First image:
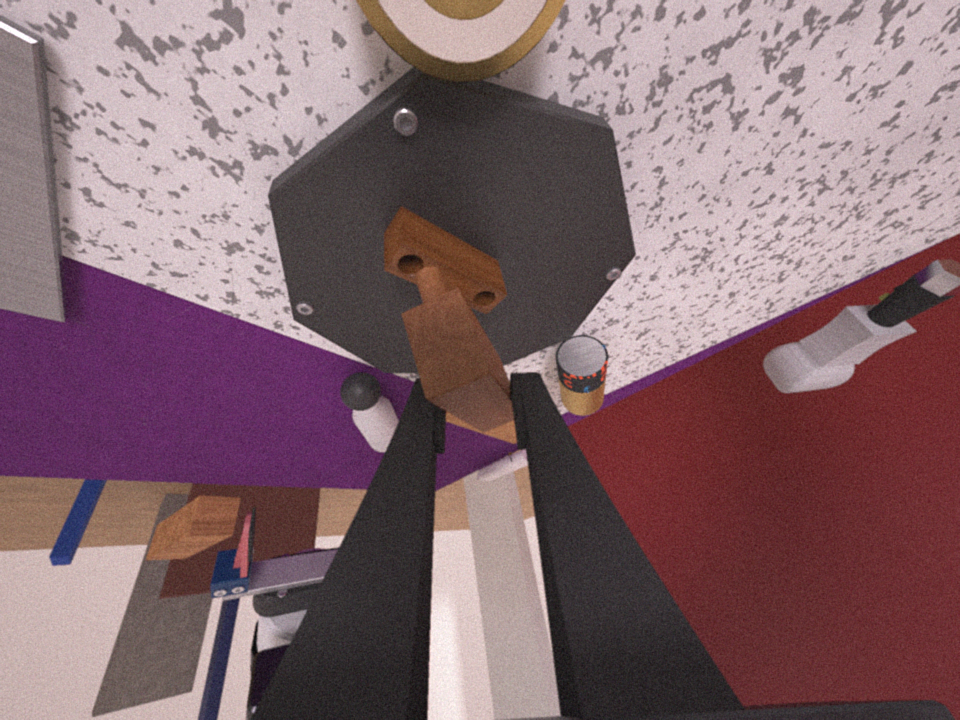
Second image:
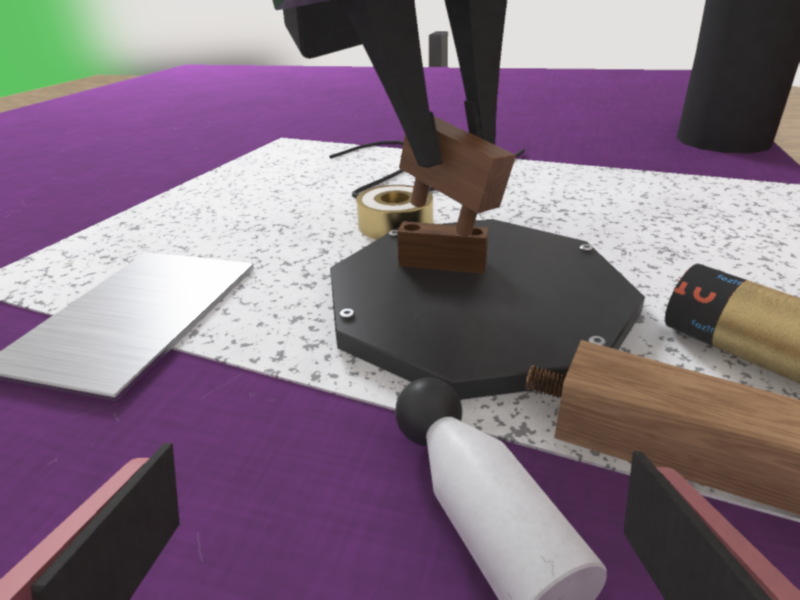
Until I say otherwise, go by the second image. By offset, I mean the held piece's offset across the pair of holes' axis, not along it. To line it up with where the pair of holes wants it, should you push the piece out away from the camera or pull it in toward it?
Push out
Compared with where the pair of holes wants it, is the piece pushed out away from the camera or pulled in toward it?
Pulled in
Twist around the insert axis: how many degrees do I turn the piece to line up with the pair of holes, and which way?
33°, counterclockwise
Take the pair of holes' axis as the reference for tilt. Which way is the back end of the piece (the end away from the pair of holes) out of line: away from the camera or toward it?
Toward it
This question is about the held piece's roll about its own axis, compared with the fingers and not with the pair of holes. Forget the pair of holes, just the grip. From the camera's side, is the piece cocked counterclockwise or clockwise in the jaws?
counterclockwise
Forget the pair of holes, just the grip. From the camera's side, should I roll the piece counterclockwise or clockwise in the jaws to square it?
clockwise
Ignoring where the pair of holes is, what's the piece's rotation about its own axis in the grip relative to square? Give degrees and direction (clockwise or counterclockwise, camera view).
15° counterclockwise
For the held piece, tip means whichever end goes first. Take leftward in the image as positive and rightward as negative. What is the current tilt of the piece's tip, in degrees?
13°
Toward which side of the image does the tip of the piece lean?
Left
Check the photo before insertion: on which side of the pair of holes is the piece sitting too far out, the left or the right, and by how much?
The left, 1.5 mm
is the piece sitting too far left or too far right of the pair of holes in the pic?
too far left
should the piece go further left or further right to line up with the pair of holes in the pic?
further right
